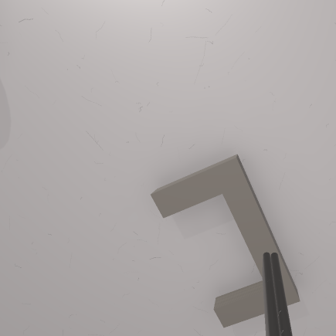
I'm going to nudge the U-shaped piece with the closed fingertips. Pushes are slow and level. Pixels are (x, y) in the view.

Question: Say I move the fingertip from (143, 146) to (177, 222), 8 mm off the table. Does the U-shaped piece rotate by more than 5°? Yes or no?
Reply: Yes
